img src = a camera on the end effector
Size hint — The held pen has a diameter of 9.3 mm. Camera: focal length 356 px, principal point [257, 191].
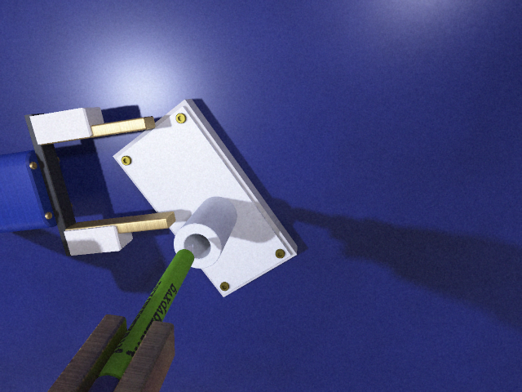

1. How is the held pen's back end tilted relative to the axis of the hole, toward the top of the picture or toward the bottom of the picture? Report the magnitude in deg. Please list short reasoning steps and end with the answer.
Leading end at [192, 245]
50 mm back along its center line: [158, 303]
If it were straight, that would be at [155, 298]
The difference has a component of 5.2 px toward the bottom of the picture
At about 2.22 px/mm, that's 5.2 / 2.22 = 2.3 mm
Its back end leans asin(2.3 / 50) = 3° that way, so its leading end points toward the top of the picture
Answer: Down, 3 degrees
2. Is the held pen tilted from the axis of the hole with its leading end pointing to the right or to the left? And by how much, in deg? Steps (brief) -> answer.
Leading end at [192, 245]
50 mm back along its center line: [158, 303]
If it were straight, that would be at [155, 298]
The difference has a component of 2.3 px to the right
At about 2.44 px/mm, that's 2.3 / 2.44 = 0.9 mm
Its back end leans asin(0.9 / 50) = 1° that way, so its leading end points to the left
Answer: Left, 1 degree
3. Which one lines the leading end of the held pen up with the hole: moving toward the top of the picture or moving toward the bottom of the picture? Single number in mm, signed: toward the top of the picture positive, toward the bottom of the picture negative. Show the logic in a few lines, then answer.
Leading end at [192, 245], hole at [197, 246]
Gap along the axis ≈ 10.8 mm
Pushed straight in, it lands at [198, 236]
Its miss has a component of 9.9 px toward the top of the picture
Scale that way ≈ 1.65 px/mm
Offset = 9.9 / 1.65 = 6.0 mm
Answer: -6.0
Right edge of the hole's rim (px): [210, 247]
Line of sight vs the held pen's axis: 32 degrees
